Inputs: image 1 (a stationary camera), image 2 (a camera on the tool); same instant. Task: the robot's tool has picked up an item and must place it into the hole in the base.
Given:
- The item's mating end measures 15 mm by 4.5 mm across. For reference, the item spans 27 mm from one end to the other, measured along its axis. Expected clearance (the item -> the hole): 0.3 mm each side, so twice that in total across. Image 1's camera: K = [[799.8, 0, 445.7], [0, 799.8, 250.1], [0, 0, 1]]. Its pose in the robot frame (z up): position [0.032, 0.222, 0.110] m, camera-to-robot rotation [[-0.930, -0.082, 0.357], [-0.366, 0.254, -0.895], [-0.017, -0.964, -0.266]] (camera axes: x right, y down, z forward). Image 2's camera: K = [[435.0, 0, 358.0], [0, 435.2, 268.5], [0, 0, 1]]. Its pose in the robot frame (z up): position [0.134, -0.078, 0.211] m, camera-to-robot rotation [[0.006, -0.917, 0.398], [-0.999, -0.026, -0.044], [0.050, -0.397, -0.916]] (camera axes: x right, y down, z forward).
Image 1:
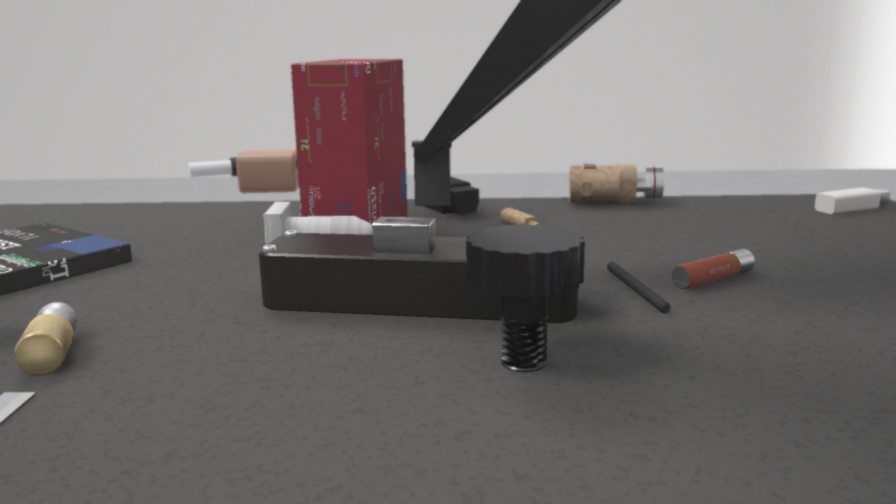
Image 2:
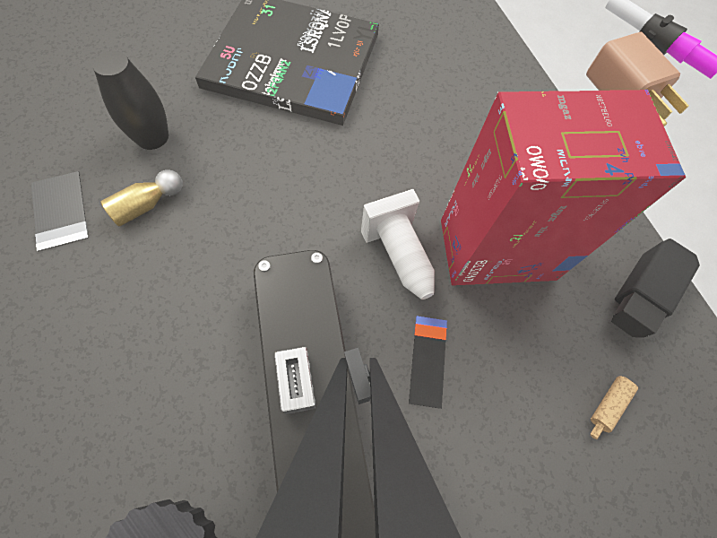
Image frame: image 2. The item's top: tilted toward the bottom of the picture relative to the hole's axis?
yes
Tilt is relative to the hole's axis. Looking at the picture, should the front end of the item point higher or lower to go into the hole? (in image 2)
lower
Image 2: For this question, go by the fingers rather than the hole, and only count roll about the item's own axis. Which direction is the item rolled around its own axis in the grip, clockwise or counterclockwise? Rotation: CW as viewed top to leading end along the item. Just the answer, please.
counterclockwise
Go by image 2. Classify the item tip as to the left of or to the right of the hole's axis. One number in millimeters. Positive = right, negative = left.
25.2
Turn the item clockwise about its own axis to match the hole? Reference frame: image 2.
yes
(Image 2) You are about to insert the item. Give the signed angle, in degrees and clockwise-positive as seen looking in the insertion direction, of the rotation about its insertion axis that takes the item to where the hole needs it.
+6°
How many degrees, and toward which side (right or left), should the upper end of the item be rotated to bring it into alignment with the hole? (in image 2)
3° to the right
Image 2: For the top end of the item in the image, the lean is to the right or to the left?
left
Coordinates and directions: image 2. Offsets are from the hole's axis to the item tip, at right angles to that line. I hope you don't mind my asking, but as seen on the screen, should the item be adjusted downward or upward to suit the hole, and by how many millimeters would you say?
Upward, 2.3 mm
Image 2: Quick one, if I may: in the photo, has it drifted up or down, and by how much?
Down, 2.3 mm
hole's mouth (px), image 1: x=404, y=220
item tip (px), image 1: x=432, y=204
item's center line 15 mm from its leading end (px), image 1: x=432, y=170
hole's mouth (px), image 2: x=294, y=377
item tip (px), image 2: x=358, y=383
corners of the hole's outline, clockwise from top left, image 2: x=285, y=359, x=297, y=357, x=303, y=396, x=290, y=399
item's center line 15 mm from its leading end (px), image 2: x=358, y=378
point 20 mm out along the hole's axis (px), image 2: x=289, y=368
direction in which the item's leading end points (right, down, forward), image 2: [0.00, 0.37, 0.93]
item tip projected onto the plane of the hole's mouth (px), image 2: x=358, y=384
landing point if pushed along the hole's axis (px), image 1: x=432, y=208
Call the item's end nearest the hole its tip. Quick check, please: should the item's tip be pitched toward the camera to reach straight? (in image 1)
Yes
